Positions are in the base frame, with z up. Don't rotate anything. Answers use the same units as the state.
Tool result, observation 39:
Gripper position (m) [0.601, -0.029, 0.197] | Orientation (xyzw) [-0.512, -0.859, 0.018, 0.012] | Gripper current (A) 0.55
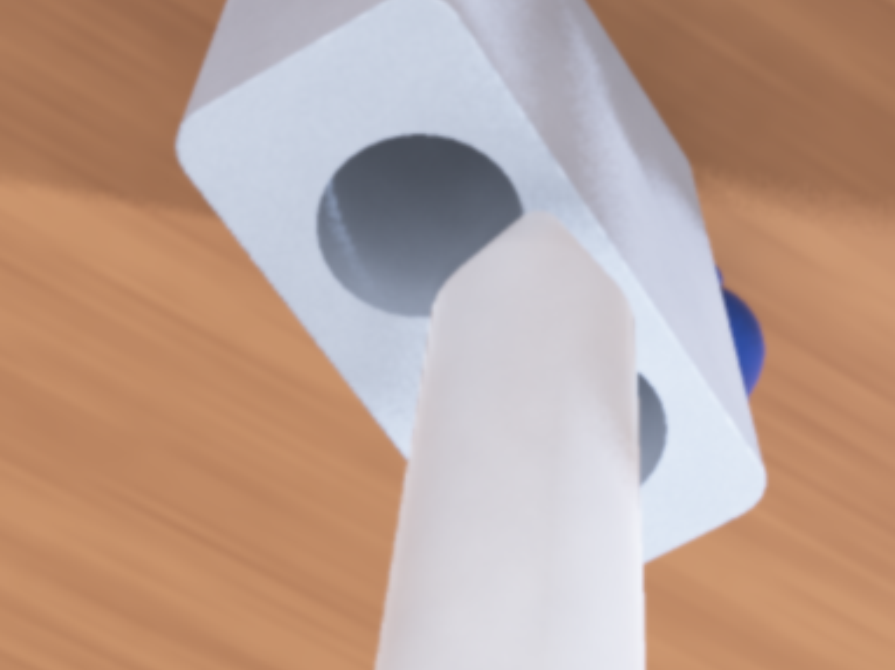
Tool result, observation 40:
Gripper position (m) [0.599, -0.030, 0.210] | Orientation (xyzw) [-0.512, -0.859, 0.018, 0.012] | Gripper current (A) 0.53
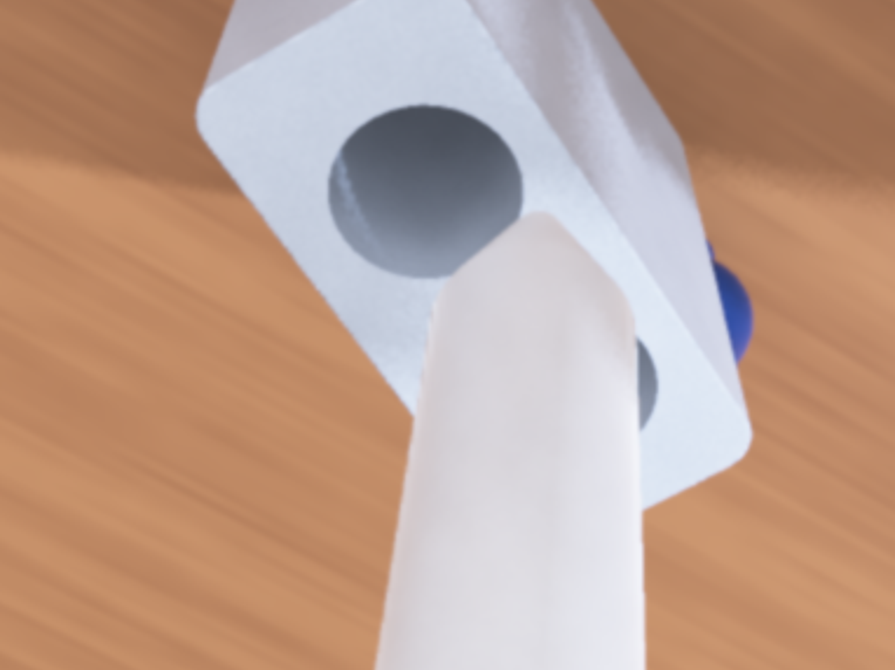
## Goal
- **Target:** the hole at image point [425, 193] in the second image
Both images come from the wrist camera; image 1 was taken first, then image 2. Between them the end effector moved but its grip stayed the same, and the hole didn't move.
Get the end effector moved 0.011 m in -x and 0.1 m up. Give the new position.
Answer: [0.588, -0.030, 0.310]
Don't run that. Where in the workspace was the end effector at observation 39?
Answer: [0.601, -0.029, 0.197]
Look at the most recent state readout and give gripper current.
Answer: 0.53 A
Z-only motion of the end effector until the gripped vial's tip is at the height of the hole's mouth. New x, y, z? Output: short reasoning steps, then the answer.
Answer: Now at [0.599, -0.030, 0.210]
Move by [0.000, 0.000, -0.016]
x: 0.599 + 0.000 = 0.599
y: -0.030 + 0.000 = -0.030
z: 0.210 - 0.016 = 0.194
Answer: [0.599, -0.030, 0.194]
